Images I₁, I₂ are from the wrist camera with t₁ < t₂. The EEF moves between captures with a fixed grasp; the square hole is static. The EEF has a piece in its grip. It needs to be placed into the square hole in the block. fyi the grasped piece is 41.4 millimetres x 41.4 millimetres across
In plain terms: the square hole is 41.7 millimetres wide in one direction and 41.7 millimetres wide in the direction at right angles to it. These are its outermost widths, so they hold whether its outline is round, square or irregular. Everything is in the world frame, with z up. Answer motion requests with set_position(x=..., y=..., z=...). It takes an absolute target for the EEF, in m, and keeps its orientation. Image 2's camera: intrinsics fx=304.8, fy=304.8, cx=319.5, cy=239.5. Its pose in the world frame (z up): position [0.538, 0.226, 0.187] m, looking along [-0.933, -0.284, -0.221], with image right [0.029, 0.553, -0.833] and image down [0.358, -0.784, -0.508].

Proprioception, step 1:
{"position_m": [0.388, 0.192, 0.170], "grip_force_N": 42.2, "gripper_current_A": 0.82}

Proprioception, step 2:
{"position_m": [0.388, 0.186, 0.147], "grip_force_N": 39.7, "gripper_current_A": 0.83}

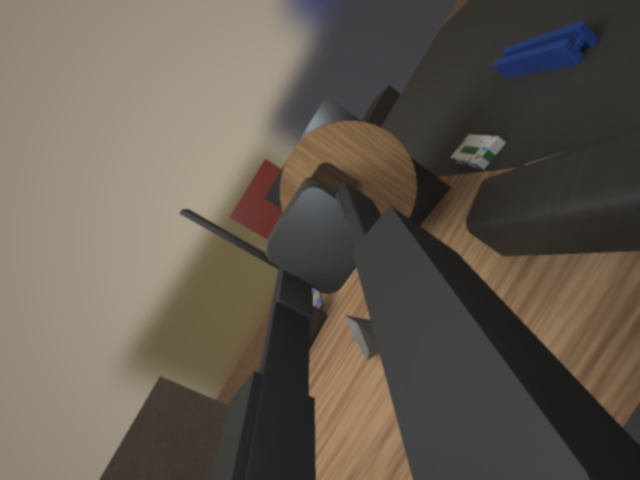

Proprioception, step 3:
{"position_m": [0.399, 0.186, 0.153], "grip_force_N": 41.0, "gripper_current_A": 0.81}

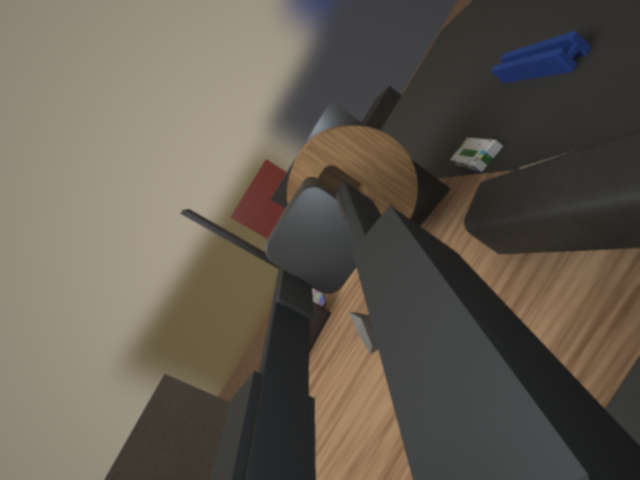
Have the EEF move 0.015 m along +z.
set_position(x=0.399, y=0.186, z=0.168)

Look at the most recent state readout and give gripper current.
0.81 A
